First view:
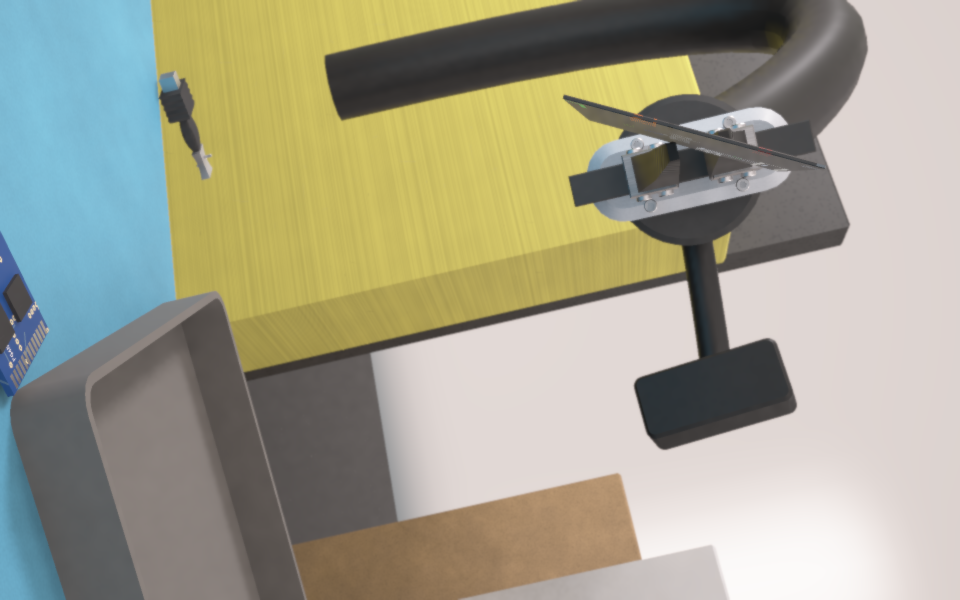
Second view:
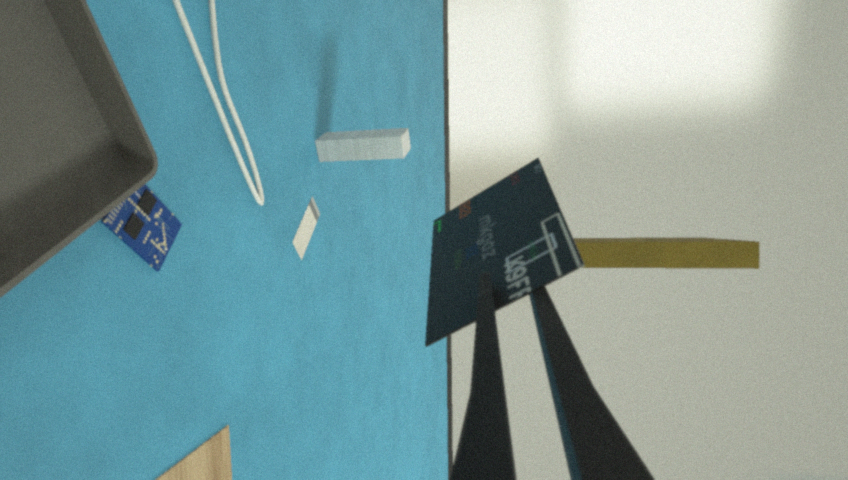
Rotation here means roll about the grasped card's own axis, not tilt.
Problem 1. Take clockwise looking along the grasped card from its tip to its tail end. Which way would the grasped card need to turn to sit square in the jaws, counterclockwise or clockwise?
counterclockwise
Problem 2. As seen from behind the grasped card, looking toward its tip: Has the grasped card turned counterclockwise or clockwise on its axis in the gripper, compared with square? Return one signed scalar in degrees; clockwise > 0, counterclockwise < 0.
-29
